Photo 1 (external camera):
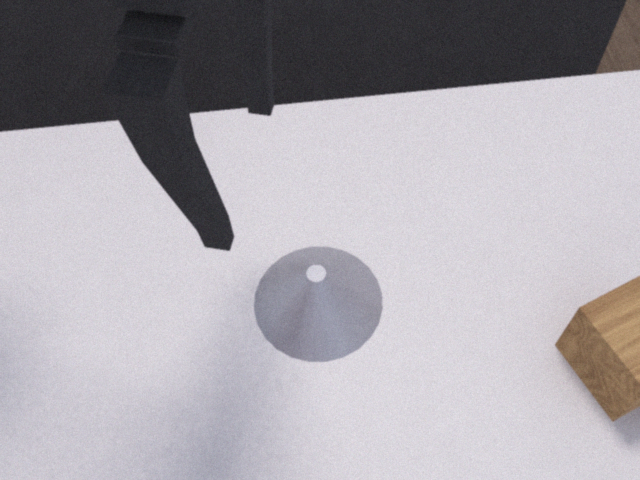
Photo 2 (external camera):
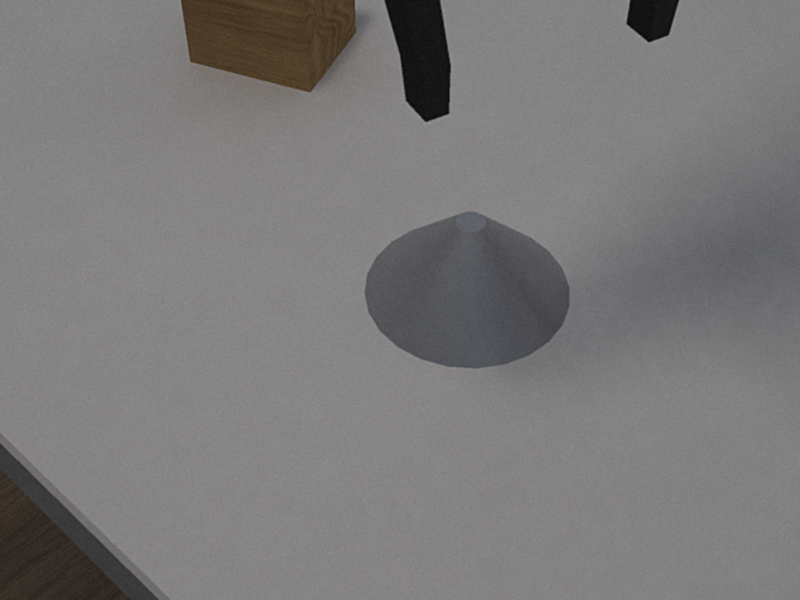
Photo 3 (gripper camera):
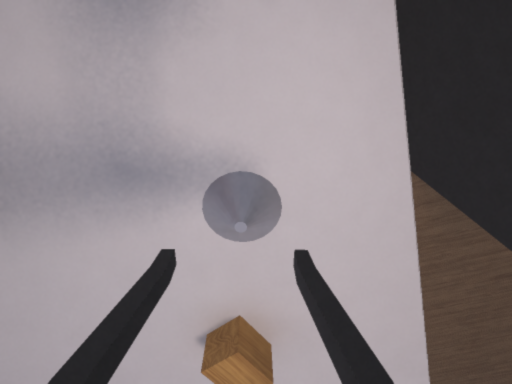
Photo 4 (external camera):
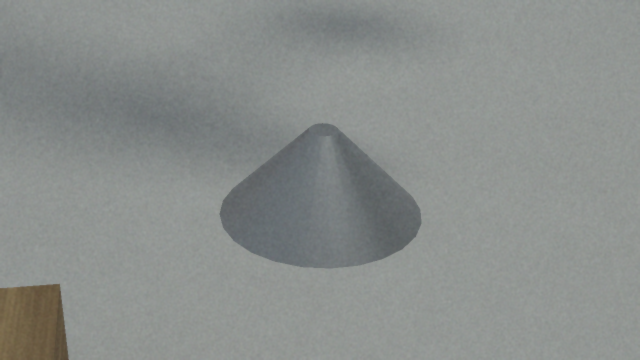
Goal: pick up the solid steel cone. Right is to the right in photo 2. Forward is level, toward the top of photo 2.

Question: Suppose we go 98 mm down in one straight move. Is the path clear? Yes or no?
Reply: Yes
